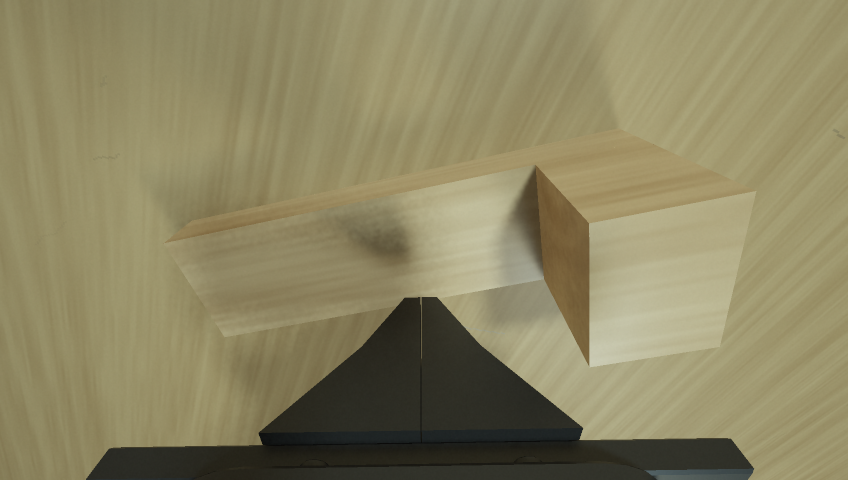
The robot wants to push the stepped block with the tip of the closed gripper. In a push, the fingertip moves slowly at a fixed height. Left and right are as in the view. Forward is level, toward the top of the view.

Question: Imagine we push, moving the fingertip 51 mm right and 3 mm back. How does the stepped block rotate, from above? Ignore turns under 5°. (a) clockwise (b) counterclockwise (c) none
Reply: c
